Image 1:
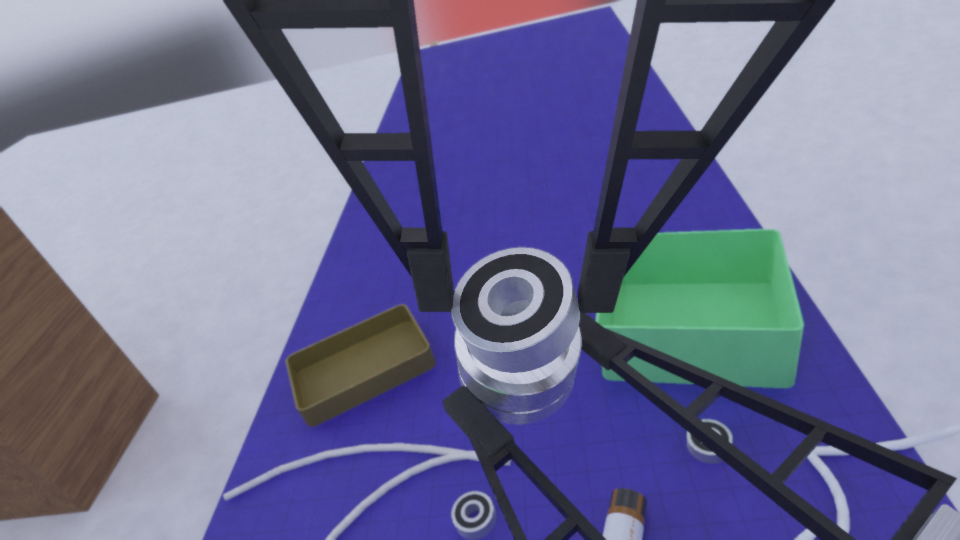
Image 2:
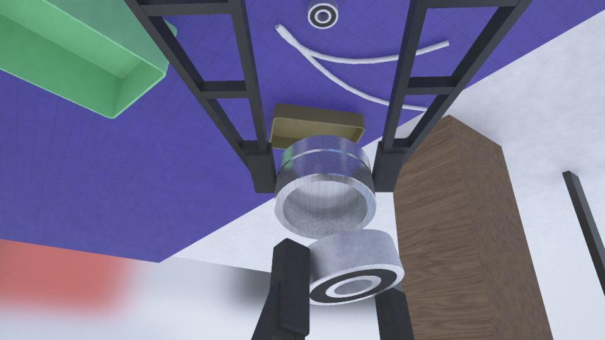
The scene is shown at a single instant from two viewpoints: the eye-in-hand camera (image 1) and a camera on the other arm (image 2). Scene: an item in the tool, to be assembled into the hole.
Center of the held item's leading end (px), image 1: (520, 319)
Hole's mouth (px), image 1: (517, 336)
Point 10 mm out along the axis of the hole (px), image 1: (518, 319)
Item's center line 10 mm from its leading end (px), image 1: (511, 299)
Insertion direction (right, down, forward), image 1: [0.03, 0.61, 0.79]
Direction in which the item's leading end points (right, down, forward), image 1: [0.28, 0.59, 0.75]
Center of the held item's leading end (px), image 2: (344, 253)
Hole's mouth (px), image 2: (324, 210)
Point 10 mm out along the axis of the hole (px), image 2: (325, 230)
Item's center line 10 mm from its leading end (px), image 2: (352, 282)
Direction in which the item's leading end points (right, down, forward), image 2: [-0.18, -0.79, 0.59]
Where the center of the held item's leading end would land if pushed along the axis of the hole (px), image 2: (340, 198)
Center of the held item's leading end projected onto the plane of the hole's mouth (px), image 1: (518, 361)
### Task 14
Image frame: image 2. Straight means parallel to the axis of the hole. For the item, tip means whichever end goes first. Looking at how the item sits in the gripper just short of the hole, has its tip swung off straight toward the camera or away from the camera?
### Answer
Its tip has swung 10° toward the camera.
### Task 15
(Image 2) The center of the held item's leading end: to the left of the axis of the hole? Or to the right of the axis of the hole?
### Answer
Right
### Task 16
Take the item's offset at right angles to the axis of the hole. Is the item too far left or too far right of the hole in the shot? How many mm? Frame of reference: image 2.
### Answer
Right, 6.2 mm
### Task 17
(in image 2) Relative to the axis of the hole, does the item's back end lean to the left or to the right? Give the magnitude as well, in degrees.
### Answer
Right, 11°
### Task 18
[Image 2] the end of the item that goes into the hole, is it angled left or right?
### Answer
left
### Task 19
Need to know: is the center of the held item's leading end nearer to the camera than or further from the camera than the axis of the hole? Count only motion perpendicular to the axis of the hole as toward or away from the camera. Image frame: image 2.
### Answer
Nearer
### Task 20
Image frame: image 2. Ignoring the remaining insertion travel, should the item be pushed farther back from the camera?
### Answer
Yes.
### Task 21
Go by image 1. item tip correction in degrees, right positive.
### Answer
-15
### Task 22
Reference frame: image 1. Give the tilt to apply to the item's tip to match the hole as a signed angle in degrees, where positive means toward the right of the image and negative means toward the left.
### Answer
-15°
